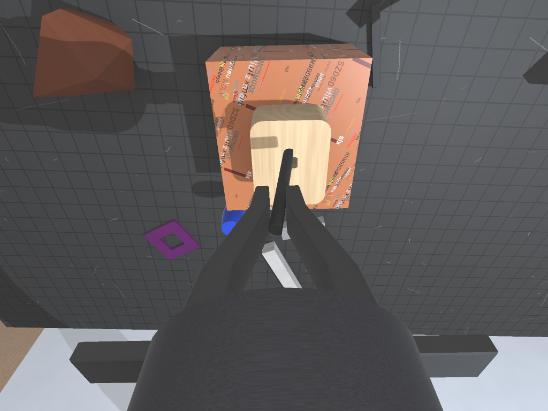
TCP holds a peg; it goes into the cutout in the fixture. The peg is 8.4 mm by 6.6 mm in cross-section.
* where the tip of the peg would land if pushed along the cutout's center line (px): (288, 143)
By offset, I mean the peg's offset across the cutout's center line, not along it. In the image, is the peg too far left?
Yes
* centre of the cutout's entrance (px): (293, 162)
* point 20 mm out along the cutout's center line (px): (295, 176)
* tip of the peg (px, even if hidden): (289, 153)
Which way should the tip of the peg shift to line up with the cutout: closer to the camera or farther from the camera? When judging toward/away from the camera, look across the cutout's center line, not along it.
farther
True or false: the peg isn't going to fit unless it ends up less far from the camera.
False
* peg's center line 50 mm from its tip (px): (280, 205)
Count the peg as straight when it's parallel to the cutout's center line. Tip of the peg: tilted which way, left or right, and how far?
9° to the right
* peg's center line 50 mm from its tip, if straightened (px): (294, 196)
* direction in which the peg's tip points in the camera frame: [0.13, -0.68, 0.72]
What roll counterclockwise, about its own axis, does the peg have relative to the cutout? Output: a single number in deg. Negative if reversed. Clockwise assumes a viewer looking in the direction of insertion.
0
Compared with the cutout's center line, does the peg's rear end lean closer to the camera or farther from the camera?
farther
